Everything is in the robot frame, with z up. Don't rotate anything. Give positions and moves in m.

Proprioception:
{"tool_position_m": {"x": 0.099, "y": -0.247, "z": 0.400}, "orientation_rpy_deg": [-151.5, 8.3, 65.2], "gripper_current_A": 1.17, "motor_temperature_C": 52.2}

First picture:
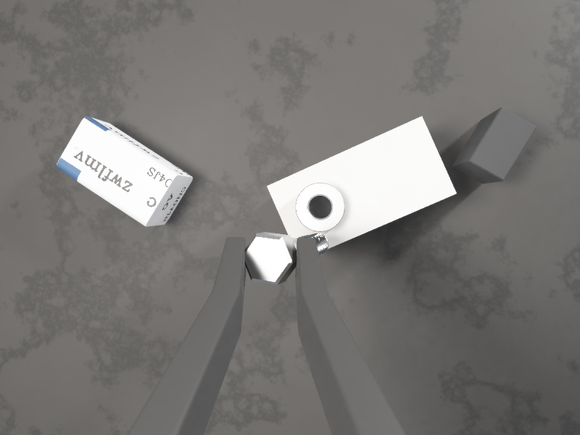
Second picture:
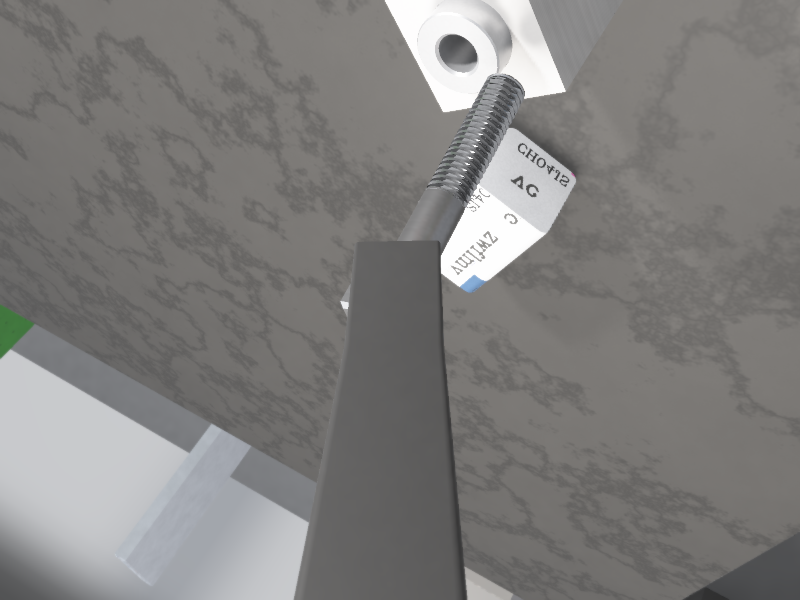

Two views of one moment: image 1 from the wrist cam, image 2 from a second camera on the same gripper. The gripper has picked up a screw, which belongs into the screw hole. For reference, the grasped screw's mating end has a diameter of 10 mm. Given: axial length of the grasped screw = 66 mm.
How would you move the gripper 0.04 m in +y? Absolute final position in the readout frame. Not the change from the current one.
{"x": 0.099, "y": -0.207, "z": 0.400}

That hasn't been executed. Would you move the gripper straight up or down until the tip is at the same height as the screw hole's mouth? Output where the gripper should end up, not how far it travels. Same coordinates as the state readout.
{"x": 0.099, "y": -0.247, "z": 0.393}
